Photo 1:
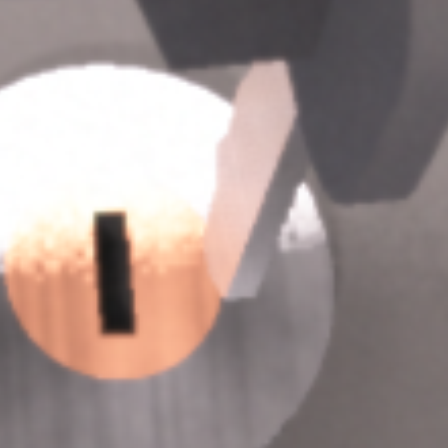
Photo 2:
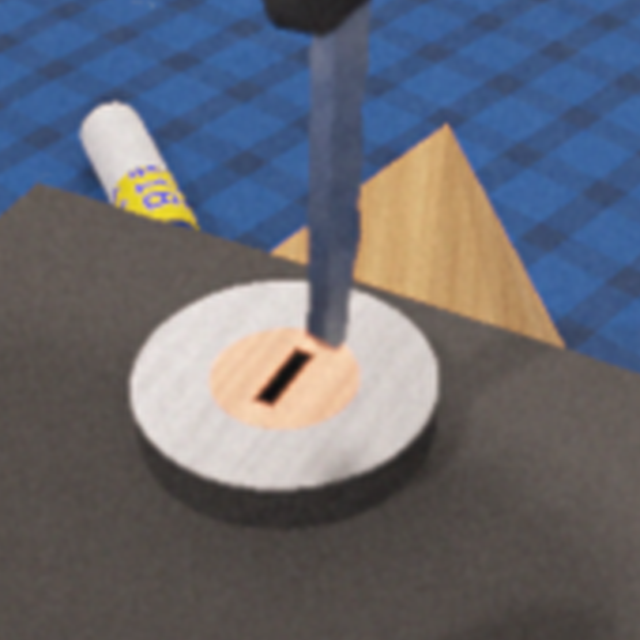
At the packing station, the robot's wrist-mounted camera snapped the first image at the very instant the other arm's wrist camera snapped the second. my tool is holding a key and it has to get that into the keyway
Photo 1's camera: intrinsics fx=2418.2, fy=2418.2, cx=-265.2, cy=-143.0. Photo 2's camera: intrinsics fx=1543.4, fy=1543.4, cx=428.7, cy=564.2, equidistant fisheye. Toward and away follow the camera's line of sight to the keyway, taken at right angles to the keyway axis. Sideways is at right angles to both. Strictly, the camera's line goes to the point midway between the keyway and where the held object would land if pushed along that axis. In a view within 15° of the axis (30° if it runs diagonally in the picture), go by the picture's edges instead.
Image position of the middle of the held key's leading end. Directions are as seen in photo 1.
[220, 254]
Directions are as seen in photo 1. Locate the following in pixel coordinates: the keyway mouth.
[113, 272]
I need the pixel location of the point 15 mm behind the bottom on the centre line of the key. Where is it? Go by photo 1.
[256, 156]
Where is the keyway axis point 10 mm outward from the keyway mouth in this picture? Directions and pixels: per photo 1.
[131, 226]
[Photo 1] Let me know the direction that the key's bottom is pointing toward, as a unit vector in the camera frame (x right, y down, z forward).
[0.04, 0.51, 0.86]
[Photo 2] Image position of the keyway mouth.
[284, 377]
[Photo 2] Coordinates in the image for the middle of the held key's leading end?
[333, 342]
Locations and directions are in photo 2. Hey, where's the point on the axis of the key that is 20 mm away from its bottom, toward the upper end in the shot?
[339, 138]
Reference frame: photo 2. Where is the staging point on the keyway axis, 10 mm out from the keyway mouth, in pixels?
[280, 291]
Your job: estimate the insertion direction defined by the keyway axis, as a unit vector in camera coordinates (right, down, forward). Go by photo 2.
[-0.03, 0.66, 0.75]
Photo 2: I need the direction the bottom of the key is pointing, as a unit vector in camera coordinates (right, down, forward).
[-0.06, 0.71, 0.70]
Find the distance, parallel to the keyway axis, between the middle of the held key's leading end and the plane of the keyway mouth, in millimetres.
7.1 mm
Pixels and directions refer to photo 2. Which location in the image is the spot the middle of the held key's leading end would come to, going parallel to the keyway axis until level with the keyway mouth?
[334, 402]
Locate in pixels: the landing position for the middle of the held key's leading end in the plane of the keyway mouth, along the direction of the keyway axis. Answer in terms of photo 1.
[203, 285]
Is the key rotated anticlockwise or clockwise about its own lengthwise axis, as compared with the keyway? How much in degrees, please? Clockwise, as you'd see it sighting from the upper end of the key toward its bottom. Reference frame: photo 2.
4.7 deg anticlockwise
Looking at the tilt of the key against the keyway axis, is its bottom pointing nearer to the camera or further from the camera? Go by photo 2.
Nearer
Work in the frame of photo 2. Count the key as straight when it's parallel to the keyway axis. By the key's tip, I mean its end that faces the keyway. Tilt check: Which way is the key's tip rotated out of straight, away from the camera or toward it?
The tip is rotated 4.5° toward the camera.
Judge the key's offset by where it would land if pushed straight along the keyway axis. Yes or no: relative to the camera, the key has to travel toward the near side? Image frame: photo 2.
No
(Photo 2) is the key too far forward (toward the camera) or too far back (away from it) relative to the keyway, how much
too far forward, 3.6 mm
